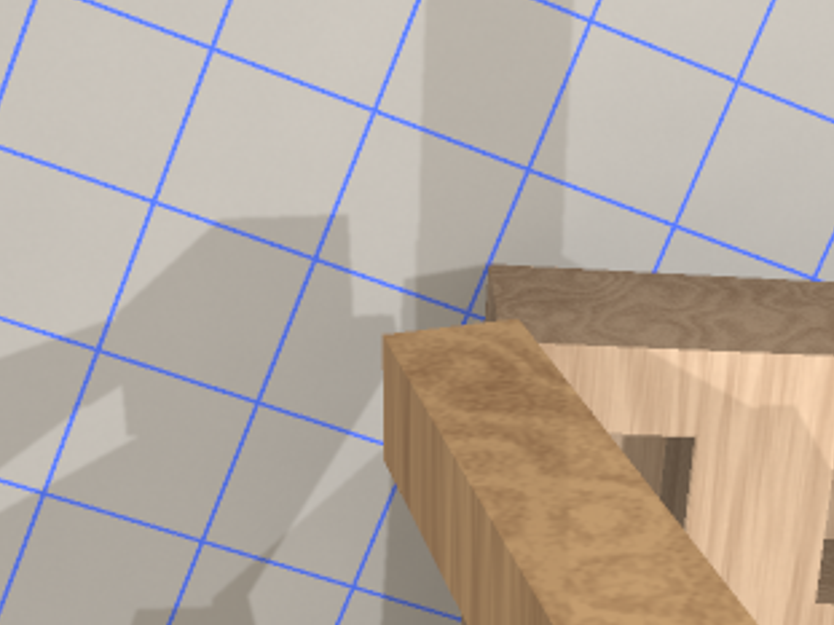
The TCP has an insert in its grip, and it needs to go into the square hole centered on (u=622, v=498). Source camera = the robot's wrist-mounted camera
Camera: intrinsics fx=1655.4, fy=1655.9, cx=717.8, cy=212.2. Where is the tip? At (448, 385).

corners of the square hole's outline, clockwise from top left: (561, 434), (695, 438), (681, 560), (550, 558)
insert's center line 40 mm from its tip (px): (580, 592)
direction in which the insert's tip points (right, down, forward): [-0.40, -0.33, 0.85]
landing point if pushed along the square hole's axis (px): (445, 322)
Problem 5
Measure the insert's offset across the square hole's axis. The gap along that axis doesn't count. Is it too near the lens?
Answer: Yes
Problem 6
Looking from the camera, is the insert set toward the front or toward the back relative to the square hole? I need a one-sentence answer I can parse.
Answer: It is set toward the front.
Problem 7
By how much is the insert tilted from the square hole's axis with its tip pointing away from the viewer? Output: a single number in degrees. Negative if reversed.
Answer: -7
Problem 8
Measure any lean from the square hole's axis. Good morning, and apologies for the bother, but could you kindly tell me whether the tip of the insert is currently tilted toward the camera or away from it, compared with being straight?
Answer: Toward
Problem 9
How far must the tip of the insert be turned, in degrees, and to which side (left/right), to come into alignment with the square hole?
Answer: 13 degrees, right
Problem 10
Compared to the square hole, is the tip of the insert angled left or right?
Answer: Left.
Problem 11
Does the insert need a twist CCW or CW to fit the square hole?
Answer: It needs a 4° twist CW.
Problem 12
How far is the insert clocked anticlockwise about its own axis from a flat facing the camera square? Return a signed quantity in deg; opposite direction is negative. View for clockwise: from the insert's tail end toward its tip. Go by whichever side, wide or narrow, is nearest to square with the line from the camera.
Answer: -28
